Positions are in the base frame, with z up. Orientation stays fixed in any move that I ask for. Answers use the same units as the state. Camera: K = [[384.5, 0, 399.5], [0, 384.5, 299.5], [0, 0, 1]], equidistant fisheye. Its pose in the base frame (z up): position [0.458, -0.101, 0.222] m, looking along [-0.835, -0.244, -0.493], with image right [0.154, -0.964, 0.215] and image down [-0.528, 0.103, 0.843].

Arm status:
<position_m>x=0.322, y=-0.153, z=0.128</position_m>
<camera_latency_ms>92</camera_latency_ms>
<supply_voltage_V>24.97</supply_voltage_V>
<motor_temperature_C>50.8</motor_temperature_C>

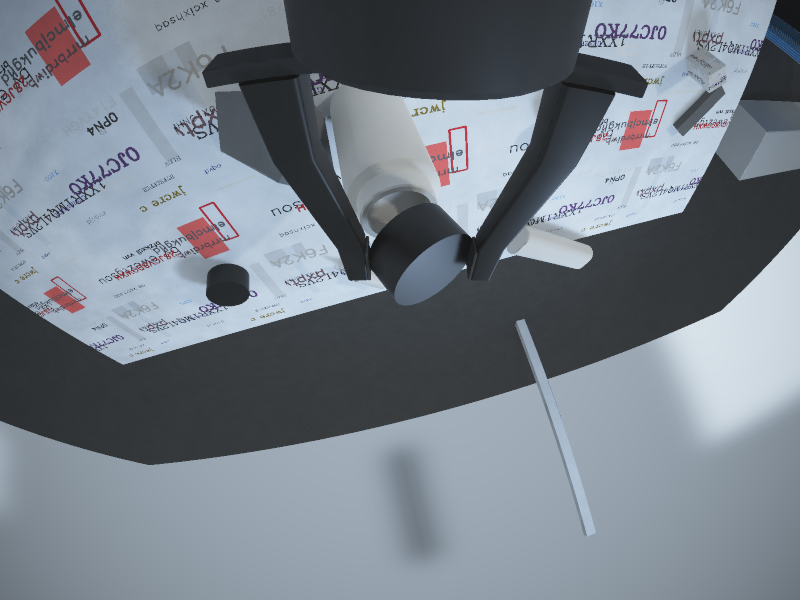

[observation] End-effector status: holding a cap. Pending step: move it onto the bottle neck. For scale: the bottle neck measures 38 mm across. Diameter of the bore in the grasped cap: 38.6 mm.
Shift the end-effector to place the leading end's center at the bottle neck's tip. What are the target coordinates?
x=0.322, y=-0.153, z=0.113

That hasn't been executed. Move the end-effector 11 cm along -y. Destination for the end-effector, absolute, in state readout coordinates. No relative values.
x=0.322, y=-0.263, z=0.128
